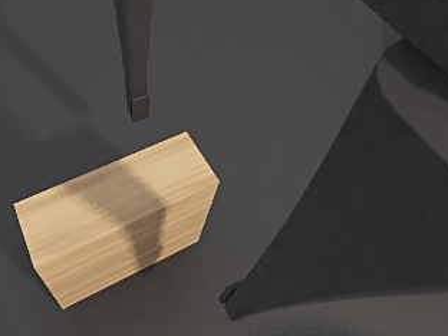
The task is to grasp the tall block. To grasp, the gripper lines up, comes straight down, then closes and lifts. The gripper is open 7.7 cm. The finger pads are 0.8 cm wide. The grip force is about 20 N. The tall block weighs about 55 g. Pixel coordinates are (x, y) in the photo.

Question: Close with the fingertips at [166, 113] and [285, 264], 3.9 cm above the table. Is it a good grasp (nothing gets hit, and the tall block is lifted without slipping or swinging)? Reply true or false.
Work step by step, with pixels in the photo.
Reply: Way in: clear.
Between the pads: nothing. They close 0.4 cm to the side of it.
Answer: false
